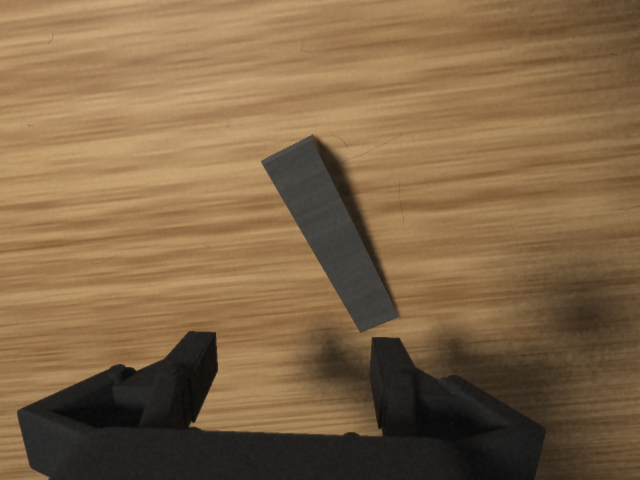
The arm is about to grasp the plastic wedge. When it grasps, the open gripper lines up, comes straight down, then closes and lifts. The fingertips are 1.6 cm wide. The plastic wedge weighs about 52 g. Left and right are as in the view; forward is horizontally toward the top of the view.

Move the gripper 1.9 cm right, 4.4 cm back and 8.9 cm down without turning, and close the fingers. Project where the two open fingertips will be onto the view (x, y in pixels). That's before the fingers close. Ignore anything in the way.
(292, 333) and (383, 335)

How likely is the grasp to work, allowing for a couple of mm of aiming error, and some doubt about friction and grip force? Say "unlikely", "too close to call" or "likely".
unlikely
